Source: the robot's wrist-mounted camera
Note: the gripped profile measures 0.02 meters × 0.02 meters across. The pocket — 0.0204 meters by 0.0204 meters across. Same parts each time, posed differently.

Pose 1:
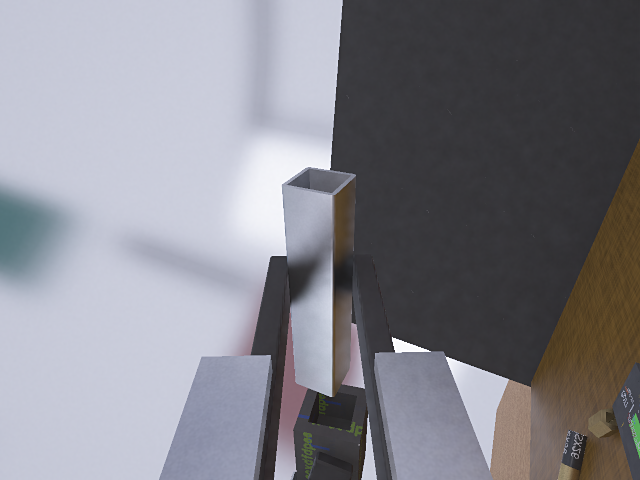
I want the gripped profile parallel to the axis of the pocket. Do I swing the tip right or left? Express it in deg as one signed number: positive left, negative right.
0

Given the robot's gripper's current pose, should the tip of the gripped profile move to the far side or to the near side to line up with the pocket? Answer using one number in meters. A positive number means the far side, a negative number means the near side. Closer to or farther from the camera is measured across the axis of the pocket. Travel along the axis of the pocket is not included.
-0.0020

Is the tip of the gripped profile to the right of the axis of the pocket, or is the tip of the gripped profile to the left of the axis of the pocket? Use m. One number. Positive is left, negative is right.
0.0046

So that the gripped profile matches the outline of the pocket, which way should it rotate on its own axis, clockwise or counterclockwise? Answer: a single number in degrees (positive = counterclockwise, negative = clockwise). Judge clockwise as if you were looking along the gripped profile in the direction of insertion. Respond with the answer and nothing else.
12
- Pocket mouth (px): (333, 408)
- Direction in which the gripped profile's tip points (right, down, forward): [0.01, 0.86, 0.51]

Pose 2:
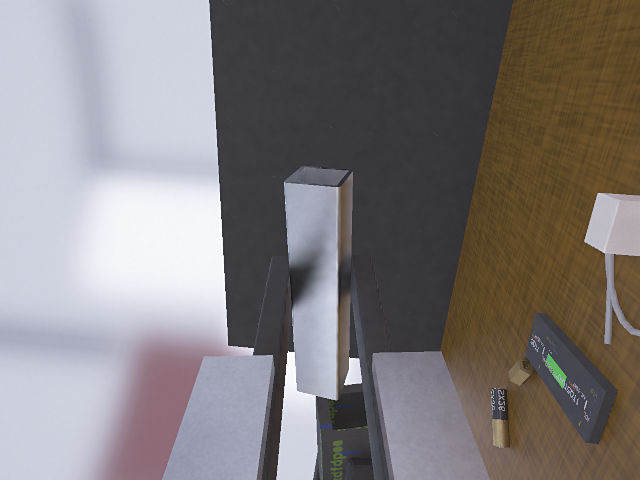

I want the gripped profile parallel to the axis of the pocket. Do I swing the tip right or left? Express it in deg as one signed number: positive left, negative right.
0

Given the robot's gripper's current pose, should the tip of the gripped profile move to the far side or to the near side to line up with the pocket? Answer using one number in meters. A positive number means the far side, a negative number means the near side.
-0.0027

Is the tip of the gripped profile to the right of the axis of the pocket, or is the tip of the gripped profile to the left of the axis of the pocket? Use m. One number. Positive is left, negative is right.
0.0129

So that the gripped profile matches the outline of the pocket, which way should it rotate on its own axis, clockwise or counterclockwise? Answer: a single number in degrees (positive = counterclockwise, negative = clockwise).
23
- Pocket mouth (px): (351, 409)
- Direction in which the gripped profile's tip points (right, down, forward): [0.01, 0.89, 0.46]
